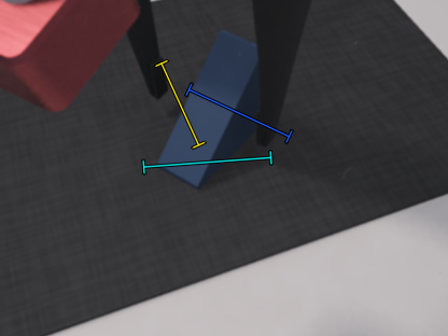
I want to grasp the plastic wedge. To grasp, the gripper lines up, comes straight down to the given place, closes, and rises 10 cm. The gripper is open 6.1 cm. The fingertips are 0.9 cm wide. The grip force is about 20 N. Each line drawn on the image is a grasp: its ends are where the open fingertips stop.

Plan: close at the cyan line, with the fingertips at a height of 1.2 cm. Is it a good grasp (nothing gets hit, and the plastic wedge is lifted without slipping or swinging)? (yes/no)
no
